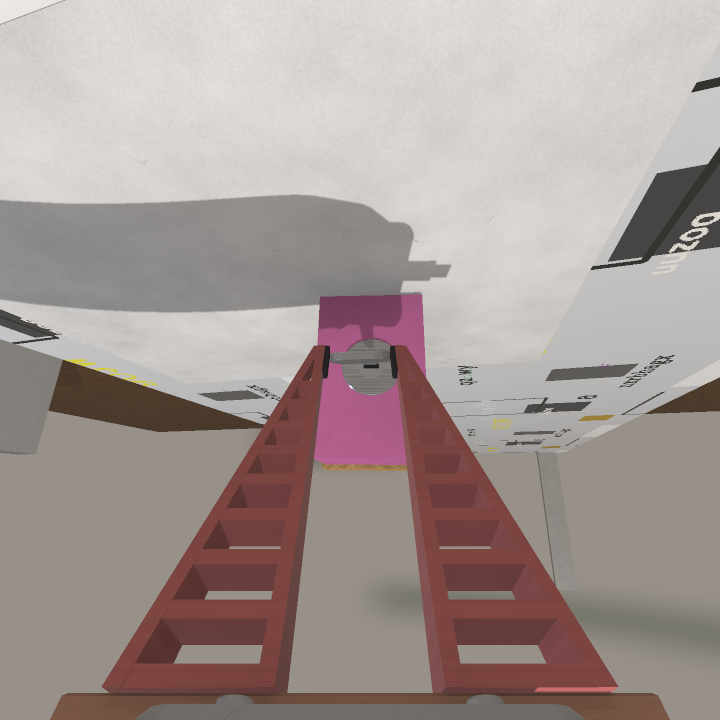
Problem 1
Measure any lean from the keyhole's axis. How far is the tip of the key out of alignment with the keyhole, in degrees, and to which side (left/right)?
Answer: 8 degrees, right
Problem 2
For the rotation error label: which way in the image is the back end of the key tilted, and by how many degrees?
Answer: Left, 8°
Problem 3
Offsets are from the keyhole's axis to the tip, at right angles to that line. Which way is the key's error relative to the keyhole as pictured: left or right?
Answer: Right
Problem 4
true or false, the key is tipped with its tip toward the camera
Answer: false
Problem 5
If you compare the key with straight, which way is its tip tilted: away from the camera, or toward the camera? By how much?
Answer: Away from the camera, 15 degrees
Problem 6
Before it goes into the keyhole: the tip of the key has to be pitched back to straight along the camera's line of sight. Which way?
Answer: Toward the lens
